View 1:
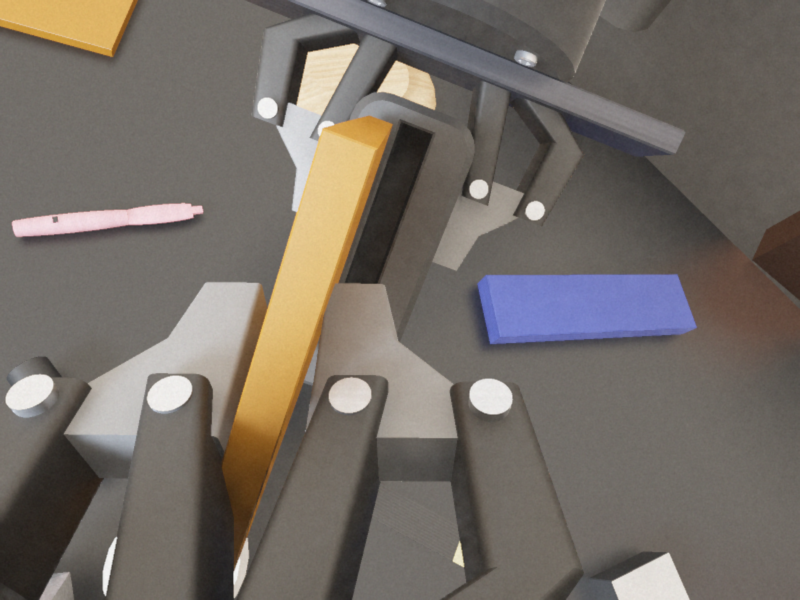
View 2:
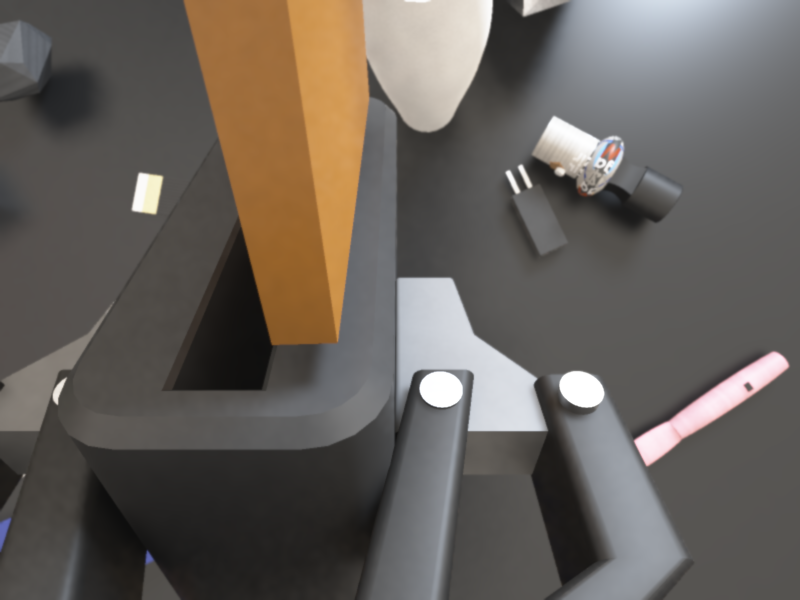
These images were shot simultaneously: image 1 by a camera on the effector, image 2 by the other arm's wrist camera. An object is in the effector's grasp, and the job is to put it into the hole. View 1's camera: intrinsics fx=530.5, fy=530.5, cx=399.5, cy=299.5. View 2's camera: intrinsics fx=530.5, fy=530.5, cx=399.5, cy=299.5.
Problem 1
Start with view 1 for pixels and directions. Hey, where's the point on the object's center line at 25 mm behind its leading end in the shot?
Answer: [324, 276]
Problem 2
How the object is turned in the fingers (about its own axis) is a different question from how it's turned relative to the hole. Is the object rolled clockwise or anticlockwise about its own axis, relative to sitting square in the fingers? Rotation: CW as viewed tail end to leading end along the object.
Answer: clockwise
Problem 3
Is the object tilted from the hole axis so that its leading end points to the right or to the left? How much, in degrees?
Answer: 1 degree left
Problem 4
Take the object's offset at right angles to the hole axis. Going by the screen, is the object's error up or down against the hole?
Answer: The error is up on the screen.
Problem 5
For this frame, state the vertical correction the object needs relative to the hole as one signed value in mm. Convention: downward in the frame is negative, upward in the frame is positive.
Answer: -2.8 mm
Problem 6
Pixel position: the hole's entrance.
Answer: [372, 252]
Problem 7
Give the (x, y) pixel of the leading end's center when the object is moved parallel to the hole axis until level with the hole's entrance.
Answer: [341, 240]
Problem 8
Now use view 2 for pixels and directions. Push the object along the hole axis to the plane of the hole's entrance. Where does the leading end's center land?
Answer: [339, 203]
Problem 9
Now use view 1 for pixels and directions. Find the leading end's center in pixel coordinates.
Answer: [339, 243]
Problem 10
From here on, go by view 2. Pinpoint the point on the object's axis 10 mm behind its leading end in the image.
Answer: [327, 97]
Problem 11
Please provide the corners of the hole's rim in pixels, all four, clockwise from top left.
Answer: [286, 112], [331, 112], [260, 385], [170, 385]
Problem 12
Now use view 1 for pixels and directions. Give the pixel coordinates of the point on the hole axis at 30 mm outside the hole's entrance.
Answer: [358, 290]
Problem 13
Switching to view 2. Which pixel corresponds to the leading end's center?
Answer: [337, 180]
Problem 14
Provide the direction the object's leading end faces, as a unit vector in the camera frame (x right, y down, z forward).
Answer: [0.03, 0.77, 0.63]
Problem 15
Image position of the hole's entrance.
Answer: [278, 202]
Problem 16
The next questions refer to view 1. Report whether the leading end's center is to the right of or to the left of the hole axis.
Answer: left
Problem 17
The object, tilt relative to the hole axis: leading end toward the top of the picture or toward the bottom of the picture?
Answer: up
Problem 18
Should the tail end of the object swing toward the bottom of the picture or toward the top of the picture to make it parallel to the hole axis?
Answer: up
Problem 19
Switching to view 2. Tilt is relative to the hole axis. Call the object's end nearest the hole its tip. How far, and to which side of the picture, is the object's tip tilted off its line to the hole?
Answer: 2° to the right
